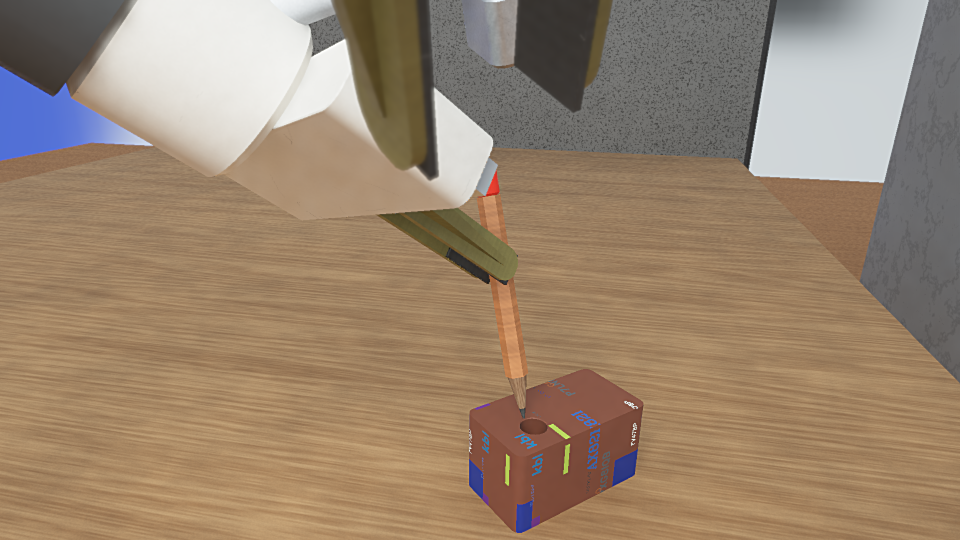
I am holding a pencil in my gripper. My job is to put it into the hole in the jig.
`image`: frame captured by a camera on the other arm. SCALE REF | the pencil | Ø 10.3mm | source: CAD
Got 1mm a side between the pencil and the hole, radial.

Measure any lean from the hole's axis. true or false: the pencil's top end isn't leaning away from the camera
false

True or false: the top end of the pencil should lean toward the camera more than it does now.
True

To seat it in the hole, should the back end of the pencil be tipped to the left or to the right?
right

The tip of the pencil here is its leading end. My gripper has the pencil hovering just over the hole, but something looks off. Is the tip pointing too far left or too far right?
Too far right.

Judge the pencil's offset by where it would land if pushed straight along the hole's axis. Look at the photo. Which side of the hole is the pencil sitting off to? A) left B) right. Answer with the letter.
A

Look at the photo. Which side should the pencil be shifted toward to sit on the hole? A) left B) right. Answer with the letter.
B

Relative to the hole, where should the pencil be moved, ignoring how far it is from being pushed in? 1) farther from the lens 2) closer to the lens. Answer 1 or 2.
2

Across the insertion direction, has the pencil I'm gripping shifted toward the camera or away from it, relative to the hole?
It has shifted away from the camera.
